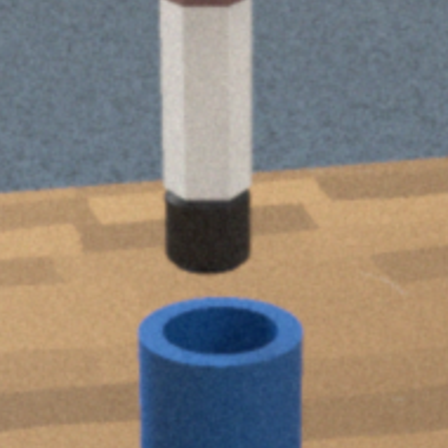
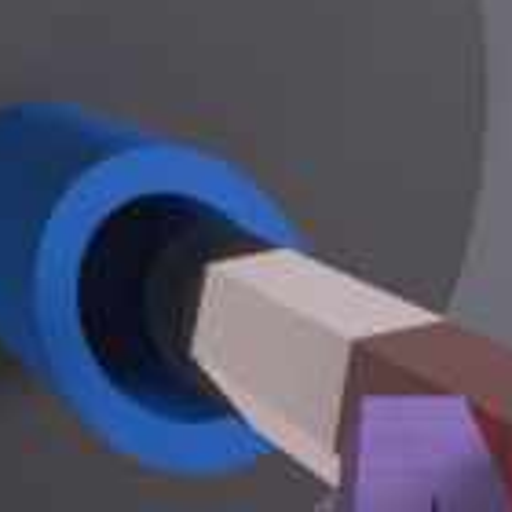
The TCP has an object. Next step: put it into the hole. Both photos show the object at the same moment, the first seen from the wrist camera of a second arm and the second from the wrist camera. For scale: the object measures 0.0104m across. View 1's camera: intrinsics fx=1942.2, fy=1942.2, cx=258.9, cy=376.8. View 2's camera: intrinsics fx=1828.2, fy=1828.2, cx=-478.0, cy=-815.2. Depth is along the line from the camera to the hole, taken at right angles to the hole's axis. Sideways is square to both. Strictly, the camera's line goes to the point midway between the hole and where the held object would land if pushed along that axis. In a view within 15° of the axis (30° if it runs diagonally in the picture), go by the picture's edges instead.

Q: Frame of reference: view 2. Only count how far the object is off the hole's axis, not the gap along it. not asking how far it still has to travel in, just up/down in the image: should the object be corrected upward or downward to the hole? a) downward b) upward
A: a
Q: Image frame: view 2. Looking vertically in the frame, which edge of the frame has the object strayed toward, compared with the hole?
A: The top edge
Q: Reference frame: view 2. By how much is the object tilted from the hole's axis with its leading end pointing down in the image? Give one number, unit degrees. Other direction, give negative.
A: 0.1
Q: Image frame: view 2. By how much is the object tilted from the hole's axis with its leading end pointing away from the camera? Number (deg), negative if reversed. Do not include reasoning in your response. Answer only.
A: 0.1
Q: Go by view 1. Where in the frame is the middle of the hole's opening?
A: (220, 330)
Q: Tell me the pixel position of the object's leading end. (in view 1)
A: (208, 261)
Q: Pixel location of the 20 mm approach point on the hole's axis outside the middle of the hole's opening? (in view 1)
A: (219, 179)
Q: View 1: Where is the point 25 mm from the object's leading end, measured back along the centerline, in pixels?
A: (206, 63)
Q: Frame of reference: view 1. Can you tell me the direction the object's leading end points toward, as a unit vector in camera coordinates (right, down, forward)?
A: [0.00, 0.90, 0.44]
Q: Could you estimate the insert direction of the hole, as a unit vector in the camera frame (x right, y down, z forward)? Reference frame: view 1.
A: [0.00, 0.90, 0.44]
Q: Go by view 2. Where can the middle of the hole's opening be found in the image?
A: (177, 305)
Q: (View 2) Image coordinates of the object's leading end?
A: (219, 307)
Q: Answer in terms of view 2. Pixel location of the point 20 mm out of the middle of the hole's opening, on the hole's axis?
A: (276, 367)
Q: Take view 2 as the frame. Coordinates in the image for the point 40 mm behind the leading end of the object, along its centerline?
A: (494, 466)
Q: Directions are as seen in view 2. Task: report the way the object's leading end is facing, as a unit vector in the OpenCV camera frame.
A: [0.02, 0.38, 0.93]
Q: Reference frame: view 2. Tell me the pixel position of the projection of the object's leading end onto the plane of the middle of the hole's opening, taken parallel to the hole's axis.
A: (176, 282)
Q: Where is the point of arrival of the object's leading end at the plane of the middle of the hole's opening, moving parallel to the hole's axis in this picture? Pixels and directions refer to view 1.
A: (209, 331)
